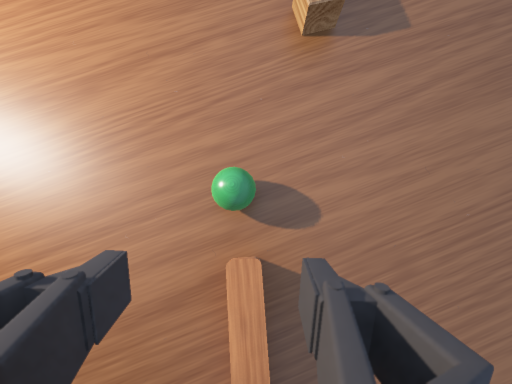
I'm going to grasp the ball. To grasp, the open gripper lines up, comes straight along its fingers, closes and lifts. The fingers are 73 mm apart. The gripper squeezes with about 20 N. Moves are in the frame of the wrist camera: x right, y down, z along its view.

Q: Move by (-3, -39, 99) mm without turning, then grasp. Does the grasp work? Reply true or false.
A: true

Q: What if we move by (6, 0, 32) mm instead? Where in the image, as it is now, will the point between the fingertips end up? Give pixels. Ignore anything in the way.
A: (234, 259)

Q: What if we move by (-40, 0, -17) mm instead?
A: (94, 295)

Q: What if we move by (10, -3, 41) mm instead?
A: (243, 249)

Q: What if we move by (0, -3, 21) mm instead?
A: (221, 260)
